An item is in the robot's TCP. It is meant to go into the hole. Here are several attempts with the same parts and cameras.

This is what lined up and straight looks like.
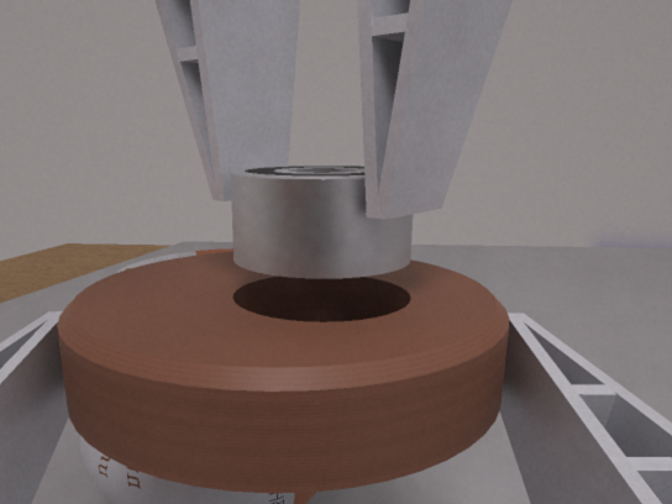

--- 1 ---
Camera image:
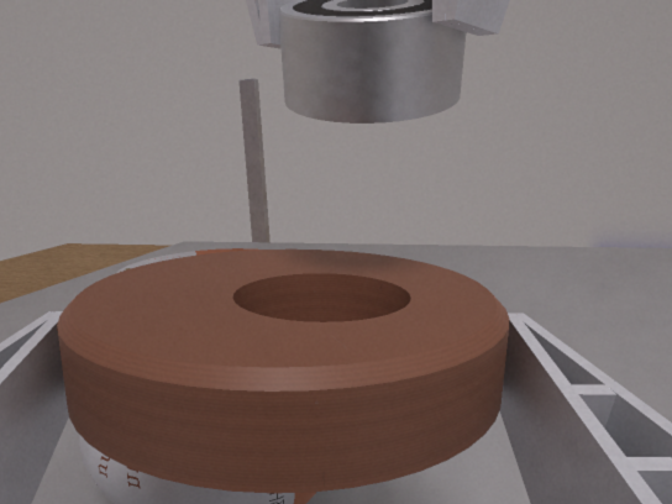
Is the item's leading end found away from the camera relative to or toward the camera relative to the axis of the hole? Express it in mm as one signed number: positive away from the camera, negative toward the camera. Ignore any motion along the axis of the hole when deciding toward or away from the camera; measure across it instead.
9.8
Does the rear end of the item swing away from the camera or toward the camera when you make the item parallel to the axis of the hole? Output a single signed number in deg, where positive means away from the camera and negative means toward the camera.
18

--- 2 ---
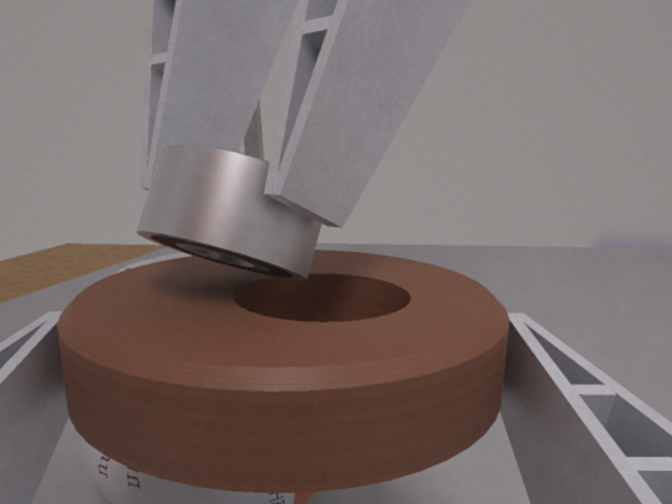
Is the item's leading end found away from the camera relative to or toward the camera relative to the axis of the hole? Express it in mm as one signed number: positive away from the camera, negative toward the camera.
1.8
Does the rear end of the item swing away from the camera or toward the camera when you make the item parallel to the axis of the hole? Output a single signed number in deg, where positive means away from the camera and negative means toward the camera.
-19

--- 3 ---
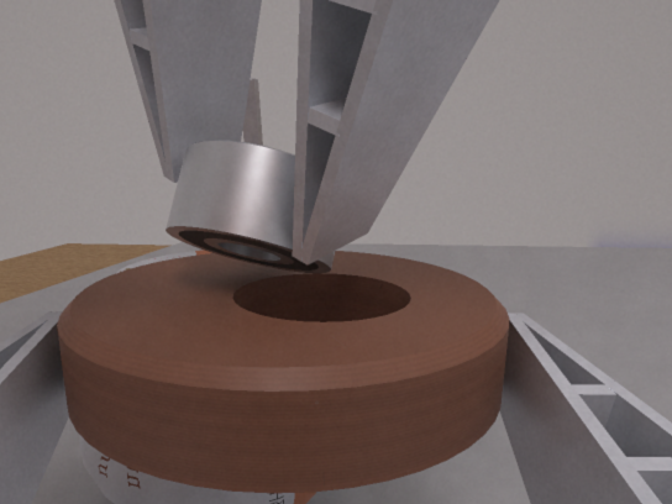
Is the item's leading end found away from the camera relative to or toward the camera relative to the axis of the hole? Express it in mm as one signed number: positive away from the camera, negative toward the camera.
4.7
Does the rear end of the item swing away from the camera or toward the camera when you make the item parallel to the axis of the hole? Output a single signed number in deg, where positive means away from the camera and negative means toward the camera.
-21

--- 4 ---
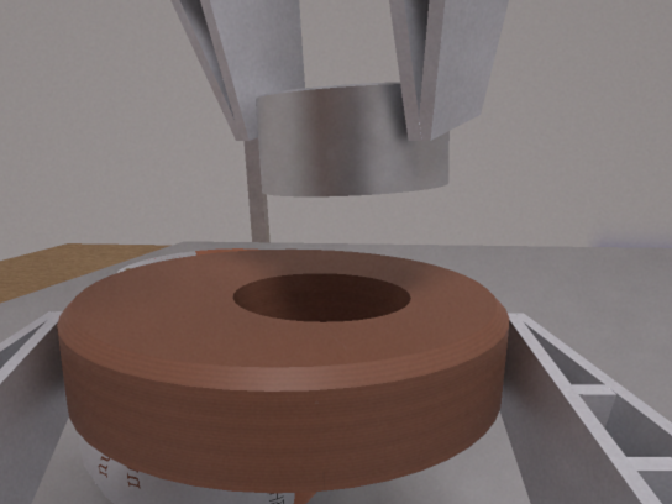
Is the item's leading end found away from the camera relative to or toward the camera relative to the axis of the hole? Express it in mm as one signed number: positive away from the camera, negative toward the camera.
-1.2
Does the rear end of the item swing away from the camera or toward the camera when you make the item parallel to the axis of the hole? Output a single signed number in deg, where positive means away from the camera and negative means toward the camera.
0

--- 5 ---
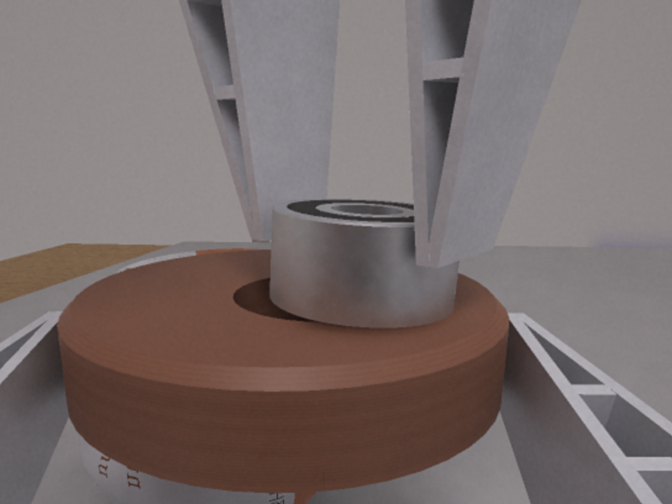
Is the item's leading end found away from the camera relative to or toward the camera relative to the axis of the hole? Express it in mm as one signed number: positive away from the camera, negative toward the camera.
-4.8
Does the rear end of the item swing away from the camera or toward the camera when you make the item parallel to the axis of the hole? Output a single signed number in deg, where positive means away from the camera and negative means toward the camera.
0
